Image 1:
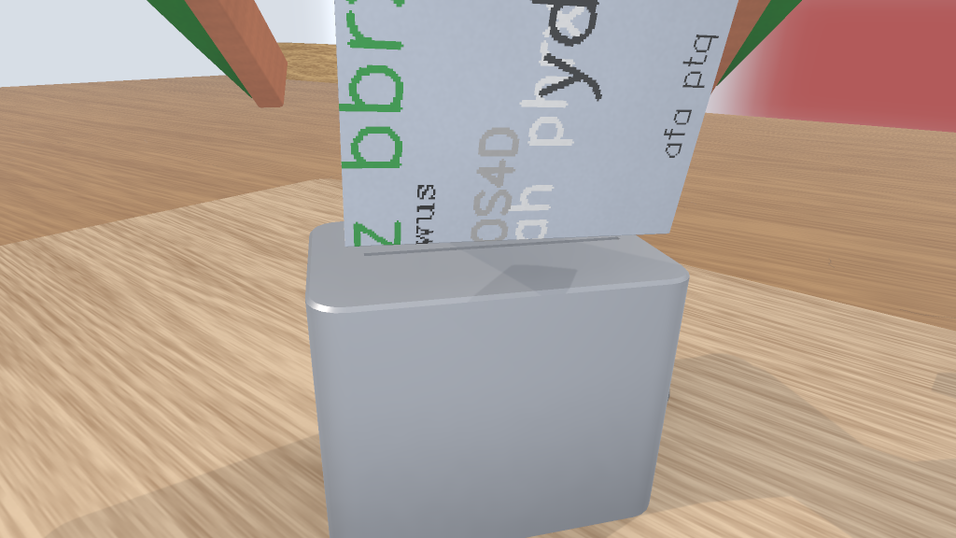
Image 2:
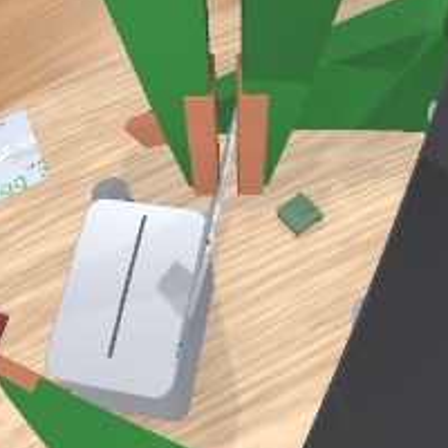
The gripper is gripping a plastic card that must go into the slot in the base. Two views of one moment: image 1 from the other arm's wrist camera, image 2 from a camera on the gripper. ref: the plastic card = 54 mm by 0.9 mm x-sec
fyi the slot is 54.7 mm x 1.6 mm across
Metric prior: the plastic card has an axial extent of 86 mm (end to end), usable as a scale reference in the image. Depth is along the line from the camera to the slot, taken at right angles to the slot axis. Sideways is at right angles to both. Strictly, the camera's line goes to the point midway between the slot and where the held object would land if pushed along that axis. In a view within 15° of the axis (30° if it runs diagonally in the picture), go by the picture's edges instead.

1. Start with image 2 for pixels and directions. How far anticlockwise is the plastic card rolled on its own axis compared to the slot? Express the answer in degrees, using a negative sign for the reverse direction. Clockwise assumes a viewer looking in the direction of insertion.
0
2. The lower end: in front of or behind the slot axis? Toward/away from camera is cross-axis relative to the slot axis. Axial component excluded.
In front
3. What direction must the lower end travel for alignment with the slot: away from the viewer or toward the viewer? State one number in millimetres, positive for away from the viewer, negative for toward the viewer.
16.0
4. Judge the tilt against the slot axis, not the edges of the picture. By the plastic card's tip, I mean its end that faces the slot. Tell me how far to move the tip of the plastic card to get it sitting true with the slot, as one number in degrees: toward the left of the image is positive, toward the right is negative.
-9°
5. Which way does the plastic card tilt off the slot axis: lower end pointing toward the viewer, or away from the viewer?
Away
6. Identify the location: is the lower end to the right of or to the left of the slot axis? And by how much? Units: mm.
18.6 mm right
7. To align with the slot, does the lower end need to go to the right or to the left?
Left
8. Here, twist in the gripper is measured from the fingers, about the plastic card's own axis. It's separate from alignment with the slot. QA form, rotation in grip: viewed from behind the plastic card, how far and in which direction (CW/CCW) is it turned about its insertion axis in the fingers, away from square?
11° CW
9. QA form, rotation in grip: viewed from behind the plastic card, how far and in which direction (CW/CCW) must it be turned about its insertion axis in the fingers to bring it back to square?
11° CCW
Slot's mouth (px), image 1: [498, 245]
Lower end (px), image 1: [517, 239]
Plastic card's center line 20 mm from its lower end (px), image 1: [534, 115]
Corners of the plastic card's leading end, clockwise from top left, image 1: [354, 244], [659, 231], [661, 234], [354, 247]
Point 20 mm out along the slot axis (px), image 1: [502, 148]
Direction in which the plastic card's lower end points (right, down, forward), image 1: [-0.08, 0.85, 0.53]
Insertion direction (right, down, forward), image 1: [-0.02, 0.92, 0.38]
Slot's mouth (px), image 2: [127, 282]
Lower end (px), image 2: [190, 293]
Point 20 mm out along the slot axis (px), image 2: [116, 259]
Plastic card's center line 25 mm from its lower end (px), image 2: [198, 262]
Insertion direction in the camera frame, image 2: [0.03, 0.25, 0.97]
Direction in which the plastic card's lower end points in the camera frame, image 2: [-0.15, 0.24, 0.96]
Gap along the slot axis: 10.2 mm
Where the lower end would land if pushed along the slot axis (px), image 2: [192, 304]
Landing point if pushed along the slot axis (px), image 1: [514, 296]
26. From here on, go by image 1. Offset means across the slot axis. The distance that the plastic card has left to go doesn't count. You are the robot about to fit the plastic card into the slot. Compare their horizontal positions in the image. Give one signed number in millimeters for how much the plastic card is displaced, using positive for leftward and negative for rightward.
-3.4 mm
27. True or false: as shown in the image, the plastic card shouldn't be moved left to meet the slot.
False
